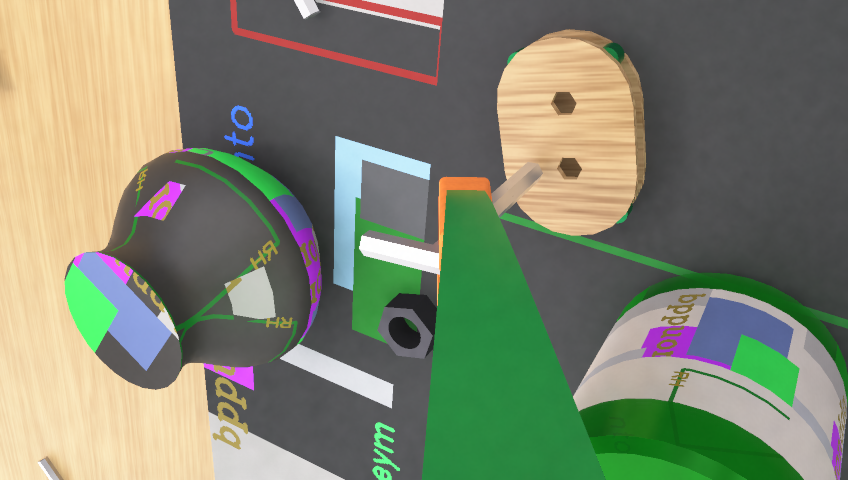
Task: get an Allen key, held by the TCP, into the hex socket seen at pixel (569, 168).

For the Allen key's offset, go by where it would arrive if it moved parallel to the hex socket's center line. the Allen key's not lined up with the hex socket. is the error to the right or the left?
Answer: to the left

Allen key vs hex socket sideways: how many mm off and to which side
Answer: 7.4 mm, left

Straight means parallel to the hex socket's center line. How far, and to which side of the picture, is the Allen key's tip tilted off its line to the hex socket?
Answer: 2° to the right

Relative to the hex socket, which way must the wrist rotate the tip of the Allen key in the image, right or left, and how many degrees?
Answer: Left, 2 degrees

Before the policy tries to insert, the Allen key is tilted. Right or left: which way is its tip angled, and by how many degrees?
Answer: Right, 2 degrees

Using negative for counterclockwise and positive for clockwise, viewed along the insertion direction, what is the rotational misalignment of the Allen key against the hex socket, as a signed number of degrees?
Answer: +7°

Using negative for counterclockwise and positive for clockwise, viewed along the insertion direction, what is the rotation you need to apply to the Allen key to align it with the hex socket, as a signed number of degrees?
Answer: -7°
